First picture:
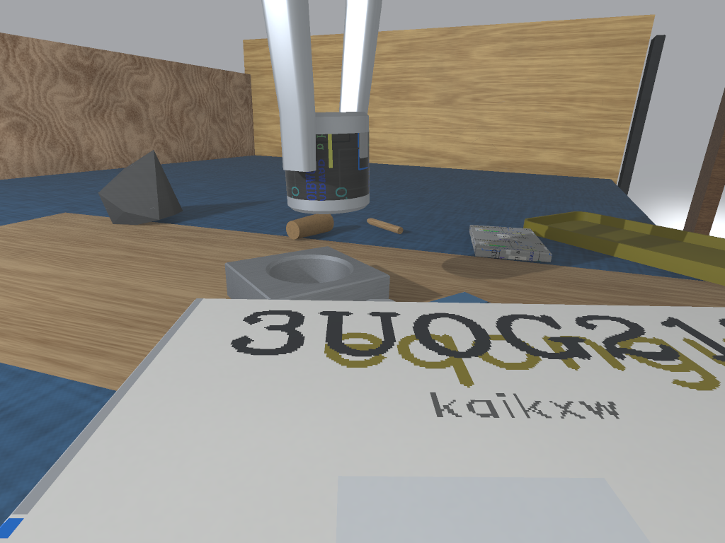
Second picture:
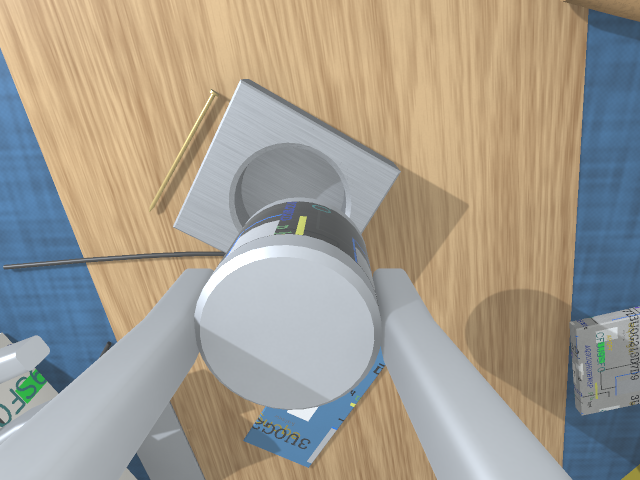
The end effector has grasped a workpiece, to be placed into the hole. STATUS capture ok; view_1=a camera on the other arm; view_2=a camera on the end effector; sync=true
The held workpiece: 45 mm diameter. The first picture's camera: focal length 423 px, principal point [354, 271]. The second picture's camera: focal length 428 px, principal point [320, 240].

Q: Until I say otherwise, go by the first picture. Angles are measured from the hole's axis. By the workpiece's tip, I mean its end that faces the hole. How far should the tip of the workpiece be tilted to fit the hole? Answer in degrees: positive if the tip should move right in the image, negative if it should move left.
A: -2.5°
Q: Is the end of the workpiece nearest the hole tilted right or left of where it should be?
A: right
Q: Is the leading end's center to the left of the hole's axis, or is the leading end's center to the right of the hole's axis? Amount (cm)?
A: 1.1 cm right
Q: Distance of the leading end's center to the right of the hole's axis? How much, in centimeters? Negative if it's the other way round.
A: 1.1
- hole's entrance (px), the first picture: [310, 267]
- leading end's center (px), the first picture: [328, 205]
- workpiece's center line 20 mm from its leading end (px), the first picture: [327, 169]
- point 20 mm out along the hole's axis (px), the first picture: [309, 234]
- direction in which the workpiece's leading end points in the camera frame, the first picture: [0.02, 0.94, 0.35]
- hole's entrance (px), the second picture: [290, 204]
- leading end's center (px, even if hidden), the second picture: [301, 260]
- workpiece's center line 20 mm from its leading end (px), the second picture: [296, 285]
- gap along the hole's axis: 3.6 cm
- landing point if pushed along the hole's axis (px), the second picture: [304, 225]
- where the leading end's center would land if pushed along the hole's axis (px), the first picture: [328, 267]
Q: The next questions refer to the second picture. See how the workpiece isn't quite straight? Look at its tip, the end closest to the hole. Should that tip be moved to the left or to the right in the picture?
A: Left
